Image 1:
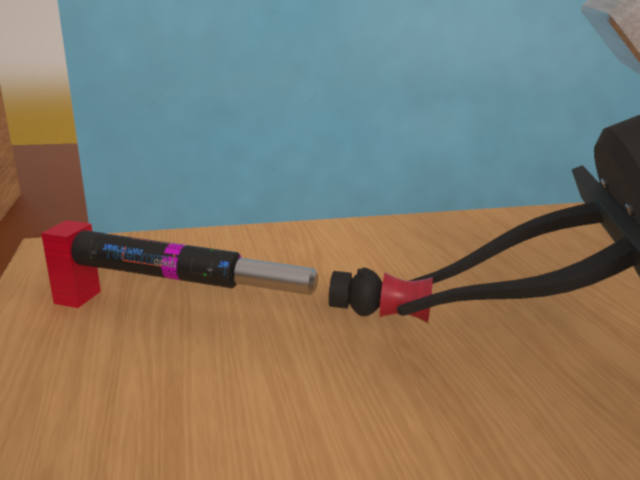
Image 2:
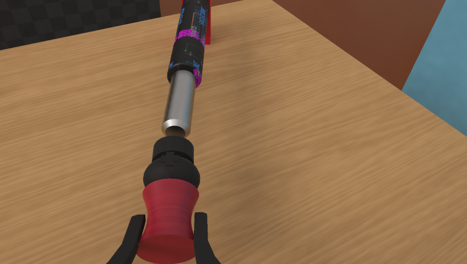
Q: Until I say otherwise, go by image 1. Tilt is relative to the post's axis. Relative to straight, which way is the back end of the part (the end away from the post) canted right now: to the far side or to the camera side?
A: Far side

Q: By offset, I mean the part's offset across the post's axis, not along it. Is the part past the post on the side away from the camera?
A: Yes

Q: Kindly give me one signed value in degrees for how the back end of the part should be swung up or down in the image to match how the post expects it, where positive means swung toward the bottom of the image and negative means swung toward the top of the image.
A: +2°

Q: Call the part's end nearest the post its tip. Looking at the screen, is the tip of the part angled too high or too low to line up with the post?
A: Too low

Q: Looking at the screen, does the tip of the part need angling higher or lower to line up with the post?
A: Higher

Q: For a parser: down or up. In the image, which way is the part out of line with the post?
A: down
